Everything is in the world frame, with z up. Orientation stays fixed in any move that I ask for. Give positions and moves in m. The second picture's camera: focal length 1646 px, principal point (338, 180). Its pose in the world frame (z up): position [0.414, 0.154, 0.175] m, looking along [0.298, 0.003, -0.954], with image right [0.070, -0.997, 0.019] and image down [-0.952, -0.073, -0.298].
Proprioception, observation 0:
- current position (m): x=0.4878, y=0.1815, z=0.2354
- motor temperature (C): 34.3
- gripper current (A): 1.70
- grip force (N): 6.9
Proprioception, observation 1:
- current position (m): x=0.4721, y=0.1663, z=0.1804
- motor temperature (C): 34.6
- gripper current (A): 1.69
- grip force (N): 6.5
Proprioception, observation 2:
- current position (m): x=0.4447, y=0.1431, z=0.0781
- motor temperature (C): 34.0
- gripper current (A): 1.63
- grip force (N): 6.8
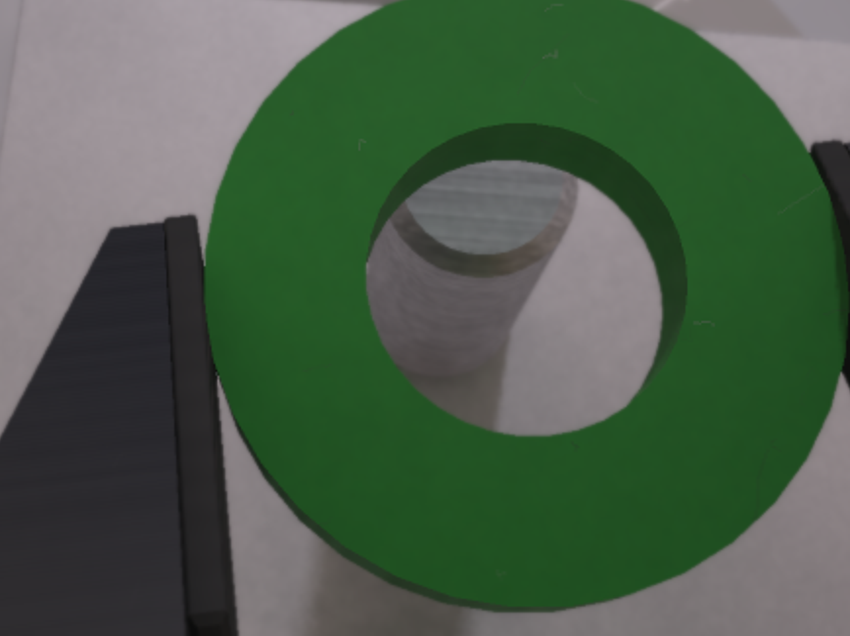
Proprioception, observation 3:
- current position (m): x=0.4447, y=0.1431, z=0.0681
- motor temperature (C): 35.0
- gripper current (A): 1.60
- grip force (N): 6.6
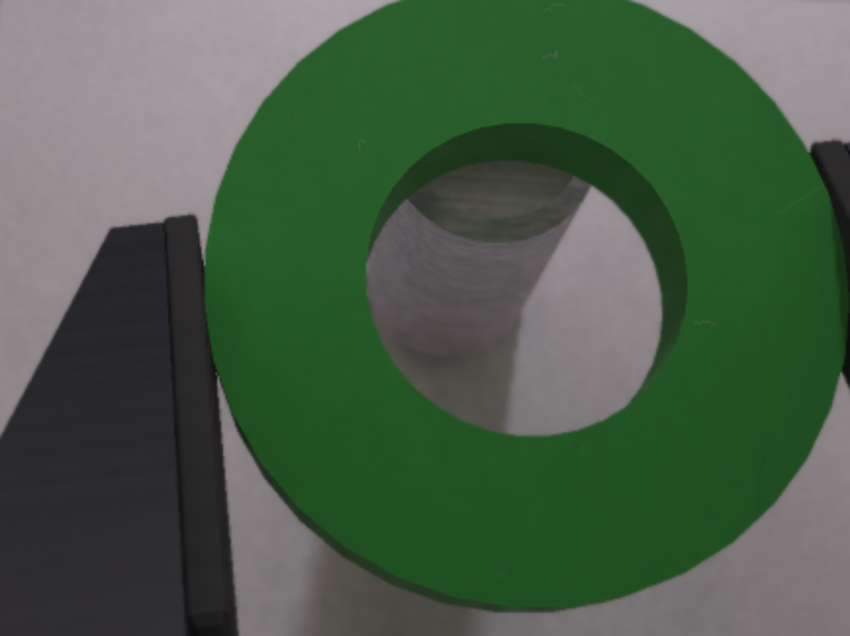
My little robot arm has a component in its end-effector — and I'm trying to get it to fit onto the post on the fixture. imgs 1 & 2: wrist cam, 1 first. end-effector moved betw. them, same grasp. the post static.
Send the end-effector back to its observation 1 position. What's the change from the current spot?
x=0.0274, y=0.0232, z=0.1123
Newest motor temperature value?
35.0 C
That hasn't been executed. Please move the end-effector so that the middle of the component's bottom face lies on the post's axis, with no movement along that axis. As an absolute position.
x=0.4568, y=0.1447, z=0.0681
